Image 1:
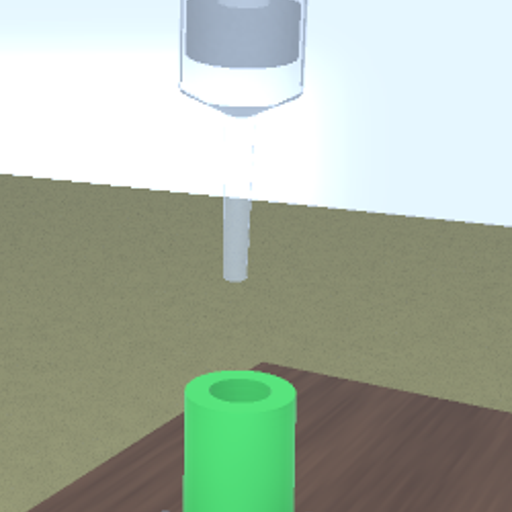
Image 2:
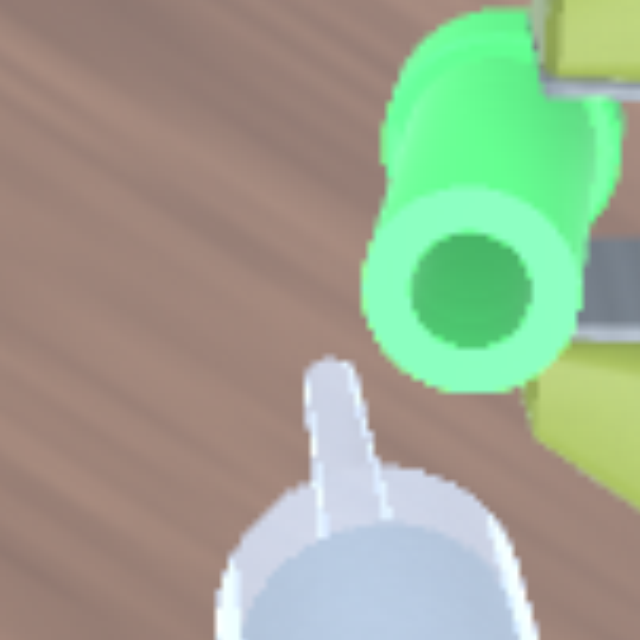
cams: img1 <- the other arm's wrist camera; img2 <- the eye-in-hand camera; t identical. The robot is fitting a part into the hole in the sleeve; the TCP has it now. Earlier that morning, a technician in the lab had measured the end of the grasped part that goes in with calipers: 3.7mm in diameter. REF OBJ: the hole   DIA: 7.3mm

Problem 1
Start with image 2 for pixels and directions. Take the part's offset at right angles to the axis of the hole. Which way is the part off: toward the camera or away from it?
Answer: Away from the camera, 2.0 mm.
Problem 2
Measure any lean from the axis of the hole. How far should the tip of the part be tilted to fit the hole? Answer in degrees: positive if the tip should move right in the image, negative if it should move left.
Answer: +12°
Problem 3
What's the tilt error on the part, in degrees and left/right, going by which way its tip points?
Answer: 12° left
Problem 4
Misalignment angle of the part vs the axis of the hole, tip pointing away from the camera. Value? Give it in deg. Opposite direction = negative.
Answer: 3
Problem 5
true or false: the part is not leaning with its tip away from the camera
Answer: false
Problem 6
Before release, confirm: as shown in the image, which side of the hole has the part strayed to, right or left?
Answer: Left
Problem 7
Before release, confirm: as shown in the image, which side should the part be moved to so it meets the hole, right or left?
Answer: Right
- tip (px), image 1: (234,276)
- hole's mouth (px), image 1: (240,390)
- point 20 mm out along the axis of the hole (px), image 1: (242,219)
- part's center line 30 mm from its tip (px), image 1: (242,38)
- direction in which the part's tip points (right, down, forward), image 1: [-0.02, 0.97, 0.25]
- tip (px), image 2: (330,383)
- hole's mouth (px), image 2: (470,290)
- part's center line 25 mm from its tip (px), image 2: (372,620)
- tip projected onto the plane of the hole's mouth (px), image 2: (357,294)
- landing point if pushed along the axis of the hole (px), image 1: (233,369)
